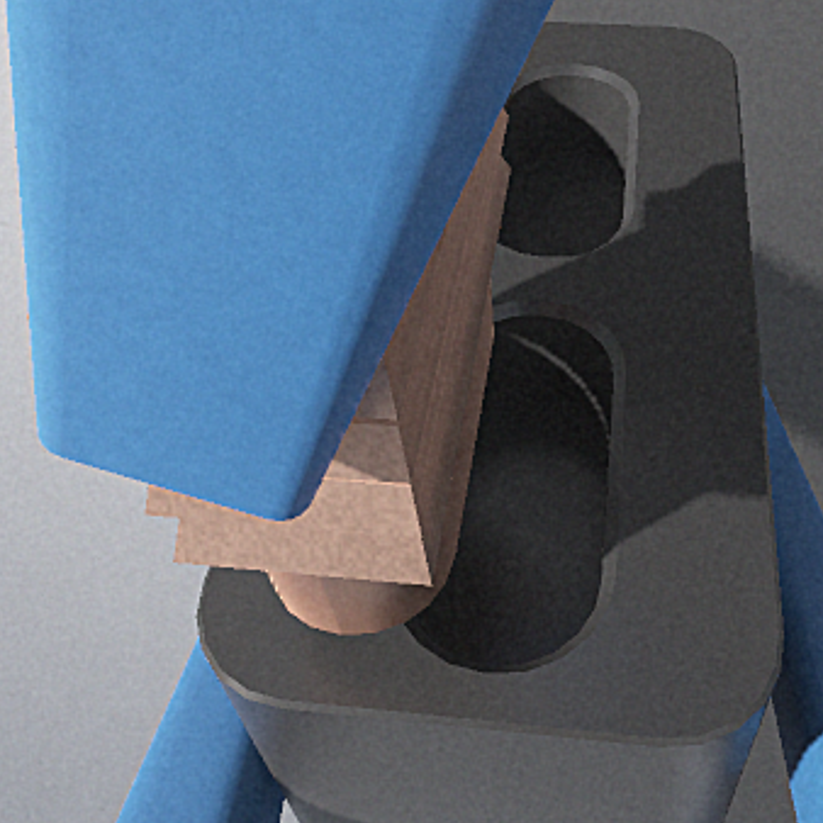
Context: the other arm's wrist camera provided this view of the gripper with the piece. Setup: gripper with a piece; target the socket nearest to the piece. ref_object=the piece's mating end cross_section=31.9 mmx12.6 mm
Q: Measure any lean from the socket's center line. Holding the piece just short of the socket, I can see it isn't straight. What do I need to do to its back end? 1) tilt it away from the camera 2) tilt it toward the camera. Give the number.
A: 1

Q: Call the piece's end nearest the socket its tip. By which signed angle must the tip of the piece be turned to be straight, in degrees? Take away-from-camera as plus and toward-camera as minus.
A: -2°

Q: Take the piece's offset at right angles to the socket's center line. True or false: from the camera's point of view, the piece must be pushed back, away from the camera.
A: True

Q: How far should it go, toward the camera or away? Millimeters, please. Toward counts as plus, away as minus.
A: -0.8 mm

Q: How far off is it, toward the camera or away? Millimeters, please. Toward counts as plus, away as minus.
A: +0.8 mm

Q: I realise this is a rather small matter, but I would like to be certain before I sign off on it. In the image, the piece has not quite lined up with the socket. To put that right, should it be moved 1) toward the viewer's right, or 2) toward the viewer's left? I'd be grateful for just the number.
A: 1

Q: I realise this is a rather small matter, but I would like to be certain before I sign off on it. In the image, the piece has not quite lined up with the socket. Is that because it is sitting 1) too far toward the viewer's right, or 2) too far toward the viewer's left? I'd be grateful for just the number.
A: 2
